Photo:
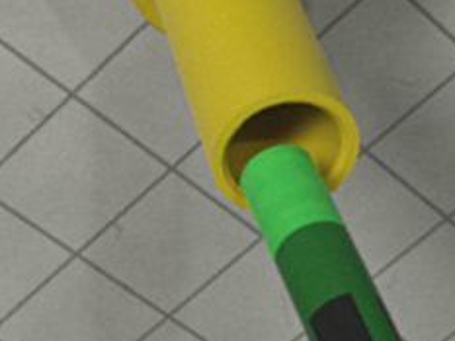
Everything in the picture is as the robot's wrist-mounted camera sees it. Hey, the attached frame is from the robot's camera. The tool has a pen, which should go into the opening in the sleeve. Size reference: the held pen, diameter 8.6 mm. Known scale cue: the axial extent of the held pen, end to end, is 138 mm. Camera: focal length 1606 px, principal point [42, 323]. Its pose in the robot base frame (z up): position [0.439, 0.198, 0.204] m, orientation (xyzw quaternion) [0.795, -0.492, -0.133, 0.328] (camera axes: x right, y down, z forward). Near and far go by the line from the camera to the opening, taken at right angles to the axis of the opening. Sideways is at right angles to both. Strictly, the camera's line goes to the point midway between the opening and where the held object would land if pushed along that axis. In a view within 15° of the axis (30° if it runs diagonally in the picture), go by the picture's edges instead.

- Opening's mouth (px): [285, 154]
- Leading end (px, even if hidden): [274, 168]
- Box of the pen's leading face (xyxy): [246, 146, 302, 190]
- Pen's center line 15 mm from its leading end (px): [316, 258]
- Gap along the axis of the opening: 2 mm
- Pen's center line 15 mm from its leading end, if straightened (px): [305, 250]
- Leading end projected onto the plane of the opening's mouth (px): [271, 161]

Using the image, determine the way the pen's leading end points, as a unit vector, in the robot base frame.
[0.03, 0.13, -0.99]

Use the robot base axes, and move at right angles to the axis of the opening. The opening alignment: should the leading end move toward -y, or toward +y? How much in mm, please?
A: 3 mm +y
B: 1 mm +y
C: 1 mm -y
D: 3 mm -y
C

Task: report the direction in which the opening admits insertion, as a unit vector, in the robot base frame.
[0.00, 0.00, -1.00]

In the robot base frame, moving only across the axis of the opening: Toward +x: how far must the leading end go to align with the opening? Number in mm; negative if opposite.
1

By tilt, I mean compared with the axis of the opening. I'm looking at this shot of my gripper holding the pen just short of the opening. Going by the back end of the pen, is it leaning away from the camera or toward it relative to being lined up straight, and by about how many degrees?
Away from the camera, 7.0°

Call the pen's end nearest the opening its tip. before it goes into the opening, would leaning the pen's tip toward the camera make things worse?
yes

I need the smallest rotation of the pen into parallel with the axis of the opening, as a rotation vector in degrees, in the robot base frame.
[-7, 2, 0]

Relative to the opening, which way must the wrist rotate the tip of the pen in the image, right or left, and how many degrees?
Right, 3.1 degrees

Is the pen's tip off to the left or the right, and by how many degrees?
The left, 3.1°
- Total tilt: 7.6°
